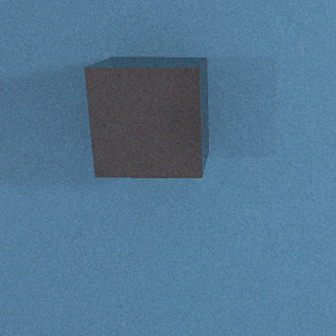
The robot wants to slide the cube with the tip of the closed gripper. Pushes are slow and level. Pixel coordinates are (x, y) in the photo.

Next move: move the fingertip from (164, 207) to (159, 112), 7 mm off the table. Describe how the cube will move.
It slides along with almost no turn.

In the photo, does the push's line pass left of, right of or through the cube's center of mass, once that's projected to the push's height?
Through it

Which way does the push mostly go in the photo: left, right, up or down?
up
